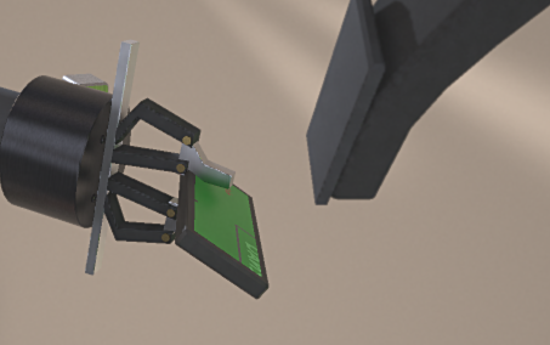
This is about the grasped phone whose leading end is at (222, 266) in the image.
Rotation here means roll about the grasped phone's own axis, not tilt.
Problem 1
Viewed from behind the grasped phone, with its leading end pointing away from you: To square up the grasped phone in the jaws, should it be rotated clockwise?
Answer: yes
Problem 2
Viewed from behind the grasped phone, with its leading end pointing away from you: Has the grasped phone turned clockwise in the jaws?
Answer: no
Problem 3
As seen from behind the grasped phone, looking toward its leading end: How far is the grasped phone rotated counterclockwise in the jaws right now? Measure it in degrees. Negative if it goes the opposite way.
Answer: +24
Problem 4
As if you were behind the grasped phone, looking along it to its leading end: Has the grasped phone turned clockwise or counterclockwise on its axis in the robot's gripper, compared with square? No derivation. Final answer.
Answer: counterclockwise
